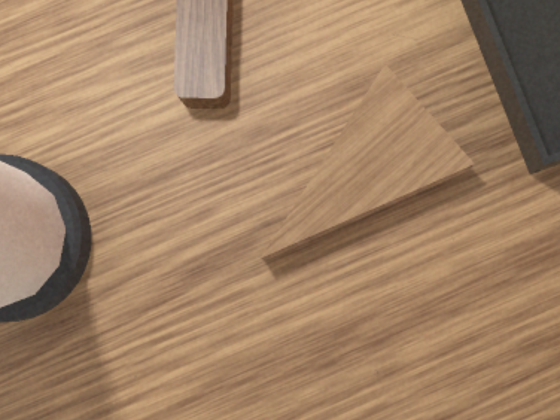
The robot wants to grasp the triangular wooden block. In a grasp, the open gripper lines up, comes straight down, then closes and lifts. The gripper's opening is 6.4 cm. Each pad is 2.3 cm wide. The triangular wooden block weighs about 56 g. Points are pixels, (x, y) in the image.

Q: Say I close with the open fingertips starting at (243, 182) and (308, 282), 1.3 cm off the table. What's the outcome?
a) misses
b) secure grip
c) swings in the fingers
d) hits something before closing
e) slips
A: b
